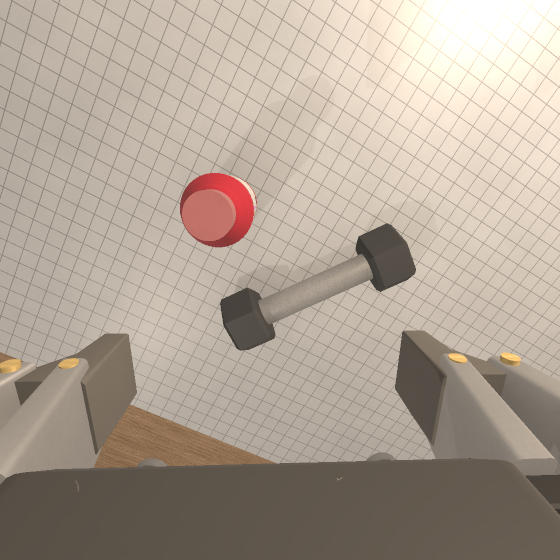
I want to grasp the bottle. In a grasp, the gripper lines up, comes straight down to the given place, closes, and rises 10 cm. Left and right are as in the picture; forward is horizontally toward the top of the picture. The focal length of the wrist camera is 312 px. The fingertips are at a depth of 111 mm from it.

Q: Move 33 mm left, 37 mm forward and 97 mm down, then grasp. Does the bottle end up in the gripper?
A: Yes
